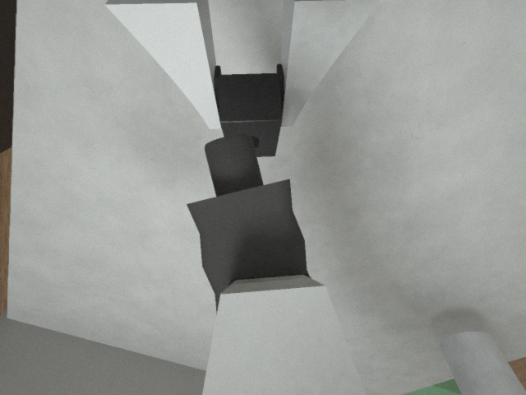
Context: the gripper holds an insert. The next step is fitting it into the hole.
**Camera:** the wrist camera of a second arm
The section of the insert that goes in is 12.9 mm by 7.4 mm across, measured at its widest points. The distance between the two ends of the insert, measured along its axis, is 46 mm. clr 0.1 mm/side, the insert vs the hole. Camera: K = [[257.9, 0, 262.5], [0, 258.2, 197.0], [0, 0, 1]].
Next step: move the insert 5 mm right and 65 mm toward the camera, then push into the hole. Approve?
No. That move goes the wrong way. Tilt the insert's tail end 12° left and 13° toward the camera, pivoting on its leading end. Shift the insert 5 mm right and 65 mm away from the camera. Then slide it straight in.

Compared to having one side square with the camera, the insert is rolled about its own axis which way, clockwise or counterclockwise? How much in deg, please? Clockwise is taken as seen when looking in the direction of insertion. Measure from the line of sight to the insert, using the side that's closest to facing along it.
Counterclockwise, 2°
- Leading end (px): (229, 144)
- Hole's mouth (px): (249, 142)
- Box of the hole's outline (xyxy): [240, 136, 258, 148]
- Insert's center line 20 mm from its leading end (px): (258, 264)
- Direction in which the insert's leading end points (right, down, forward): [-0.24, -0.97, -0.03]
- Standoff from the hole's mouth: 29 mm
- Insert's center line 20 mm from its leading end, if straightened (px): (232, 273)
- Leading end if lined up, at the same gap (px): (252, 209)
